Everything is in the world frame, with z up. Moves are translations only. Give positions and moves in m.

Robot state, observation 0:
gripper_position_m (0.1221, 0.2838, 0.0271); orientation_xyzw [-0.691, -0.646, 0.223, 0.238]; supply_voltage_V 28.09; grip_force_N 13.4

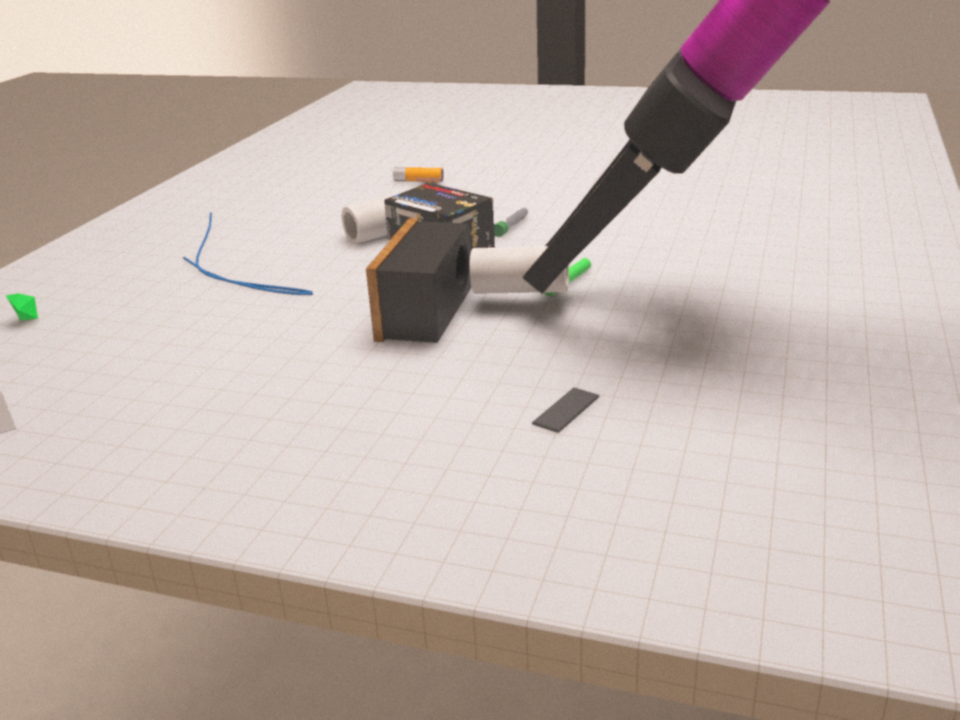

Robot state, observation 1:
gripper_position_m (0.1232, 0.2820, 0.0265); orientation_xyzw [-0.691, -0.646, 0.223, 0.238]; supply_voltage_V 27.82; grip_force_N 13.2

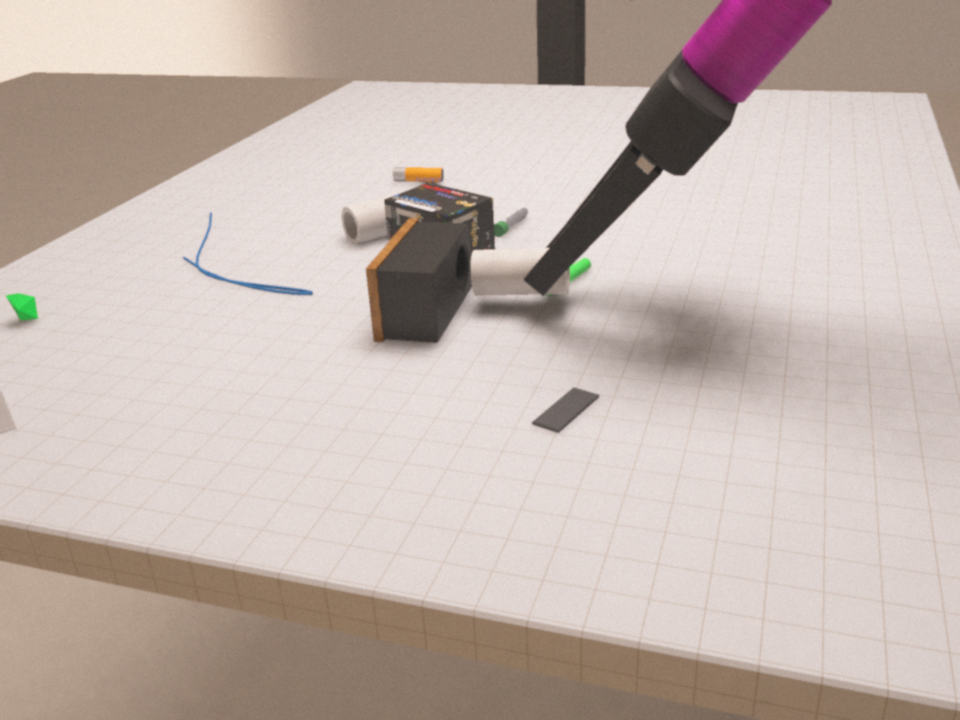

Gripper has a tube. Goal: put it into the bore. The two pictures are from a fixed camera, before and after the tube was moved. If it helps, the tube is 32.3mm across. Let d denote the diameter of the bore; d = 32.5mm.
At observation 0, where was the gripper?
(0.1221, 0.2838, 0.0271)
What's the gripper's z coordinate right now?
0.0265 m
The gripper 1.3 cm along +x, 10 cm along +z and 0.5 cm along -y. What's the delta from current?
(0.0130, -0.0050, 0.1000)
